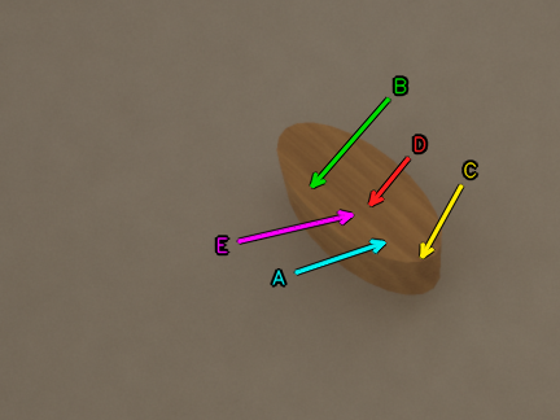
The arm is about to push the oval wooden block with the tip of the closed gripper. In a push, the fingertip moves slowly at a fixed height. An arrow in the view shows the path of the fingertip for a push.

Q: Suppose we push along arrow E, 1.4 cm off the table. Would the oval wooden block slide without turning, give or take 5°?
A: Yes.
